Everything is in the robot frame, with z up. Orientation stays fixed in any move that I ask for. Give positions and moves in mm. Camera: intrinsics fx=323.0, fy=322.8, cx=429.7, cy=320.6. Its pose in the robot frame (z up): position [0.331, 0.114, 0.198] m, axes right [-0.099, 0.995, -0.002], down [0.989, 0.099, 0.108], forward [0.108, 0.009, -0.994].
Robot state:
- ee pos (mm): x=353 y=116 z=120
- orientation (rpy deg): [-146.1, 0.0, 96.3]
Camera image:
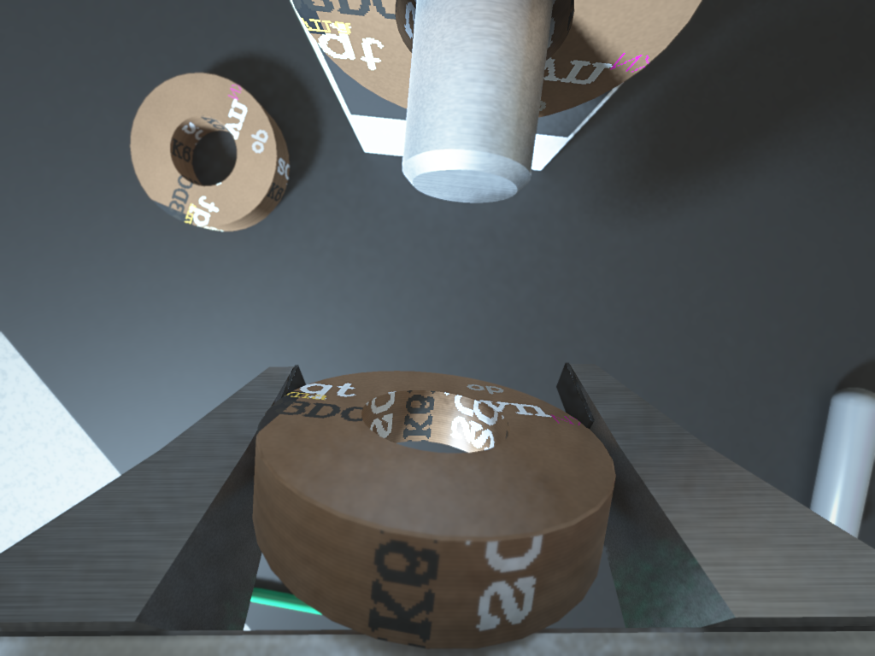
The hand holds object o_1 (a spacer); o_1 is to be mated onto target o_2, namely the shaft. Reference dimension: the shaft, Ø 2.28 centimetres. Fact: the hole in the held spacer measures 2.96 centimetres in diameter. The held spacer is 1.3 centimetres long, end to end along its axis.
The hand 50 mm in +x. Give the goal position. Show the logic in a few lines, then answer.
Now at x=353 y=116 z=120
Move by x=50 y=0 z=0
x: 353 + 50 = 403
y: 116 + 0 = 116
z: 120 + 0 = 120
Answer: x=403 y=116 z=120

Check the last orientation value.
[-146.1, 0.0, 96.3]

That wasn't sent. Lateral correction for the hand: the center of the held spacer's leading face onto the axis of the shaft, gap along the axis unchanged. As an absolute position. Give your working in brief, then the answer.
Now at x=353 y=116 z=120
Move by x=0 y=1 z=2
x: 353 + 0 = 353
y: 116 + 1 = 117
z: 120 + 2 = 122
Answer: x=353 y=117 z=122
